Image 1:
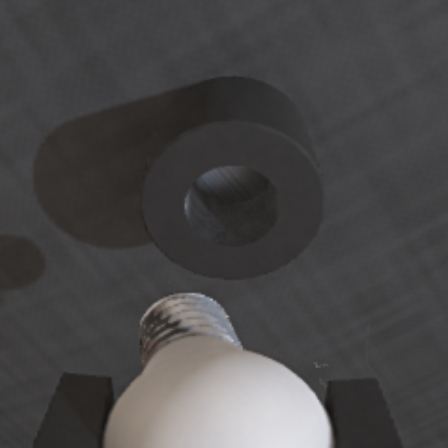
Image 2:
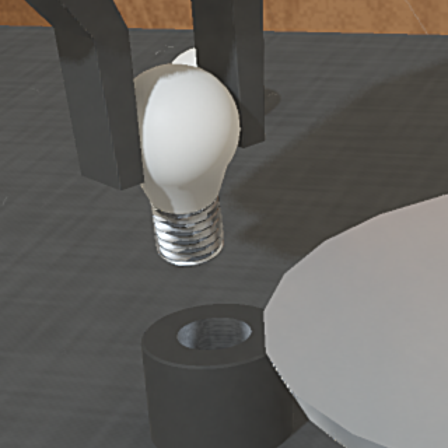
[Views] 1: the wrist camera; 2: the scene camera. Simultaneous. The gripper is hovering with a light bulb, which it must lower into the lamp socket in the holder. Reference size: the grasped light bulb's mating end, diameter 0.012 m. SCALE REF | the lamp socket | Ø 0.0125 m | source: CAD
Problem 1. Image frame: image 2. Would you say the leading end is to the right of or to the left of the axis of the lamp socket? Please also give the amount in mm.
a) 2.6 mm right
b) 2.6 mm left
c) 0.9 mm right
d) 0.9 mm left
b
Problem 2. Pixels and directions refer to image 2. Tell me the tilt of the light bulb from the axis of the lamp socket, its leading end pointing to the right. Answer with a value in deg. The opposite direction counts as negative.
1
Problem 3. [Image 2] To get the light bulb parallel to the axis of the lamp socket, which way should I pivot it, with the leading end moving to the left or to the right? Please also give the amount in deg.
left, 1°
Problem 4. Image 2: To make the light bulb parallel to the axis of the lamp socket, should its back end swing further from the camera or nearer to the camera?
further
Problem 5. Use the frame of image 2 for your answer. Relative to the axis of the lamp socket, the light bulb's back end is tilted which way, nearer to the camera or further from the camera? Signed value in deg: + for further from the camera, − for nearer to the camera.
-16
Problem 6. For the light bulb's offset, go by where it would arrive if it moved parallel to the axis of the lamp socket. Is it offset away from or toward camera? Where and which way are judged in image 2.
Away
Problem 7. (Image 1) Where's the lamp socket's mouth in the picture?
x=232, y=207
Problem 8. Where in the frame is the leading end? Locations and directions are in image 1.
x=184, y=329
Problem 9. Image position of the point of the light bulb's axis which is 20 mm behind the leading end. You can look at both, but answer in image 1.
x=209, y=421
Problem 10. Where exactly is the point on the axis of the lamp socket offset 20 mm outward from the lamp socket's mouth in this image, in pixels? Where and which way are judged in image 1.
x=233, y=302
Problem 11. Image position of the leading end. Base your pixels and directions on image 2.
x=190, y=246
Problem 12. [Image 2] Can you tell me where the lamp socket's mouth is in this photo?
x=214, y=333
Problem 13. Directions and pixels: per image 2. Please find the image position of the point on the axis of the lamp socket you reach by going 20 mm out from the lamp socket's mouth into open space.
x=204, y=223
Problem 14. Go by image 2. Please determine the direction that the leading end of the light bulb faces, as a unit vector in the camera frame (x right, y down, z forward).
[0.08, 0.79, 0.60]
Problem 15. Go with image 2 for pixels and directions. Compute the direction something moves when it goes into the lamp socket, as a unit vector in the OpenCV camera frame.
[0.08, 0.93, 0.36]
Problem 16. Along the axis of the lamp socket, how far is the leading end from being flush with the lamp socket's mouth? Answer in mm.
10.5 mm
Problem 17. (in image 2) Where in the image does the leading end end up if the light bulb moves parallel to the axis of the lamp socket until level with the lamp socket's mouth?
x=195, y=301
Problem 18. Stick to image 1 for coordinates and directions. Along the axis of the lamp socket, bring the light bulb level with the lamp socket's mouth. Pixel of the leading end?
x=188, y=281
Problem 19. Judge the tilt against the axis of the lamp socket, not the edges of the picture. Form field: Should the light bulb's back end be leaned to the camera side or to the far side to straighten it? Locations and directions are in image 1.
The back end should be leaned 13° to the far side.
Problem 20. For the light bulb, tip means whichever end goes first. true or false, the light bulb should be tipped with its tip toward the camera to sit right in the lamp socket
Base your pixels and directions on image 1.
true
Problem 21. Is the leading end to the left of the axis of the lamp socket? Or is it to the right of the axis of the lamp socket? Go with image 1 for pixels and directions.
left
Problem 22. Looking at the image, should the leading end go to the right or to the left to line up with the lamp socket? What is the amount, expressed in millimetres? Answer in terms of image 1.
right, 5.5 mm
